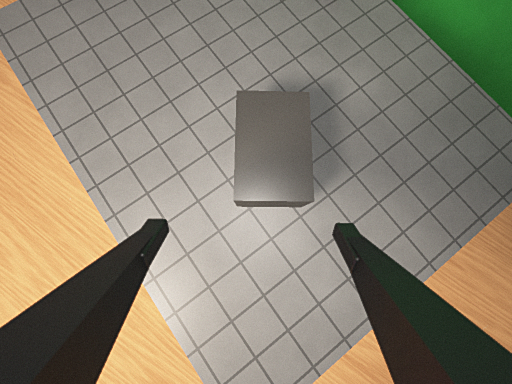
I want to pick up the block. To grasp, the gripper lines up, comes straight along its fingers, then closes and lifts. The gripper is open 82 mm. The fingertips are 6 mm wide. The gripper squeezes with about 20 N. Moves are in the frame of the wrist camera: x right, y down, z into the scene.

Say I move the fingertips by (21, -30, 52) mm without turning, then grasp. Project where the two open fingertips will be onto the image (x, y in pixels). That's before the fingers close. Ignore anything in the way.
(226, 173) and (334, 176)

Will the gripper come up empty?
No
